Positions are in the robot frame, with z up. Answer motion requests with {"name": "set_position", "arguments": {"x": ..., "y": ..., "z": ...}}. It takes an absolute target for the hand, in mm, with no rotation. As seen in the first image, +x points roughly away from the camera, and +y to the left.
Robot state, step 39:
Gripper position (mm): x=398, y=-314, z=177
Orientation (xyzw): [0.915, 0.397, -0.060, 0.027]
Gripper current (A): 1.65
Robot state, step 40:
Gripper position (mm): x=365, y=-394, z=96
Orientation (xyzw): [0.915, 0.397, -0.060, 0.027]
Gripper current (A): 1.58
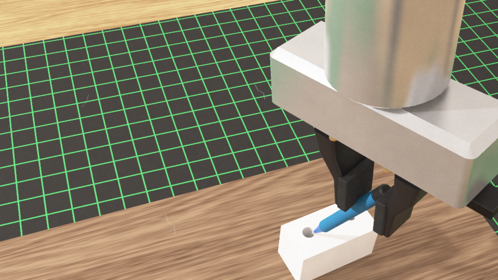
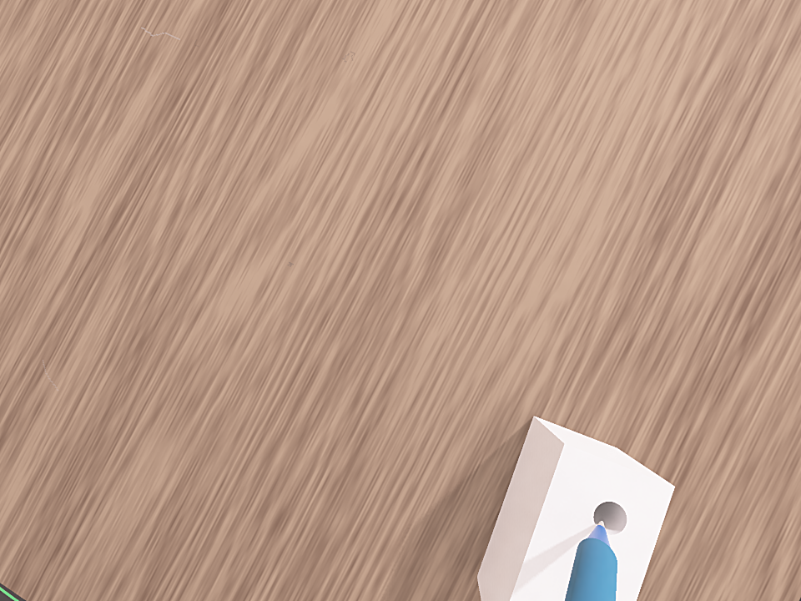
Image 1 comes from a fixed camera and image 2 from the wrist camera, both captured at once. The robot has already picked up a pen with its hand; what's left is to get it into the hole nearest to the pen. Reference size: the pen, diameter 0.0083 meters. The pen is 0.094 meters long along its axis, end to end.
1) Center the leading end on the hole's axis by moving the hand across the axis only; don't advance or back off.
{"name": "set_position", "arguments": {"x": 366, "y": -392, "z": 96}}
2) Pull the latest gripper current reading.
1.58 A
